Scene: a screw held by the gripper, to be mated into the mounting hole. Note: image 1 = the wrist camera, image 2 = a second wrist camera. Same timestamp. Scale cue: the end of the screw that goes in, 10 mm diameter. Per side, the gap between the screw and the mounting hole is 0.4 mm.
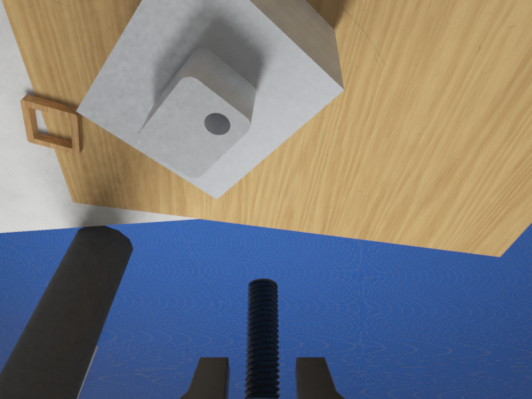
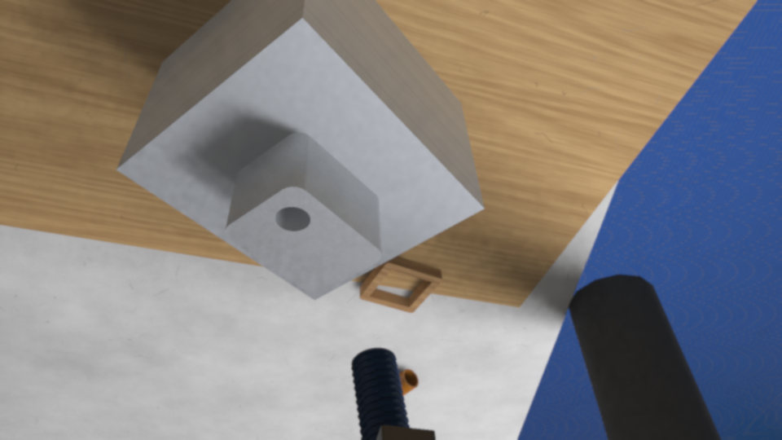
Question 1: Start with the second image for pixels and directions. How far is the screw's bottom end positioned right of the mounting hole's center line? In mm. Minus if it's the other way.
22

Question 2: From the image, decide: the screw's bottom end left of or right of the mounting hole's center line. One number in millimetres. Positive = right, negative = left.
22

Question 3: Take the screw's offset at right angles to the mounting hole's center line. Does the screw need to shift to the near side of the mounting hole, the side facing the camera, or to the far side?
far

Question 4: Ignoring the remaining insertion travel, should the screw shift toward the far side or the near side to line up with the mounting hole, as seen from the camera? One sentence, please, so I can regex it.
It should shift toward the far side.

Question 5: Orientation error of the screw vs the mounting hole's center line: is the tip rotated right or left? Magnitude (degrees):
Left, 7 degrees

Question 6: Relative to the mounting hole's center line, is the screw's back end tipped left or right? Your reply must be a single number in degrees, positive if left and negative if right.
-7

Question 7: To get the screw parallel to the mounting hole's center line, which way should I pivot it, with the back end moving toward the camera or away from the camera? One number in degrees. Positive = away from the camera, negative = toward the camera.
3

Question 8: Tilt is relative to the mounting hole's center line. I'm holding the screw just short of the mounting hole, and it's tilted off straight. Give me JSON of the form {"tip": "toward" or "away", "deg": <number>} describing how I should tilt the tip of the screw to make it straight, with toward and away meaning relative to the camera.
{"tip": "toward", "deg": 3}
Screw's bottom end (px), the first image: [262, 284]
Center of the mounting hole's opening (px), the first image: [217, 124]
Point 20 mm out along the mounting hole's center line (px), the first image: [208, 154]
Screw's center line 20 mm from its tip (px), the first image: [262, 347]
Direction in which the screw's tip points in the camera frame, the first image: [0.00, -0.78, 0.63]
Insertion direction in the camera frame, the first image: [0.07, -0.70, 0.71]
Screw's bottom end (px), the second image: [373, 360]
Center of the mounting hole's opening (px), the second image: [292, 219]
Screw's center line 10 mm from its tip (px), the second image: [380, 402]
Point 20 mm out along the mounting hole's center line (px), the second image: [287, 269]
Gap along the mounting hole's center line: 62 mm
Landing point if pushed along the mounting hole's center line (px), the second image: [368, 170]
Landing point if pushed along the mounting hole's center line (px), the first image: [273, 164]

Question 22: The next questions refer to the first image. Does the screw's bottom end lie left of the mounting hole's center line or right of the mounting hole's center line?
Right
